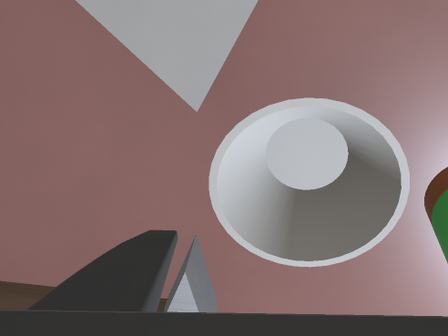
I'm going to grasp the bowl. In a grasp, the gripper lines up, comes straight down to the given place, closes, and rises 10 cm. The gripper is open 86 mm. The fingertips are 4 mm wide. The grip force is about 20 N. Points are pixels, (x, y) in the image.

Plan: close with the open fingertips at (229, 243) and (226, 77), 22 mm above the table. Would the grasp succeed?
No.
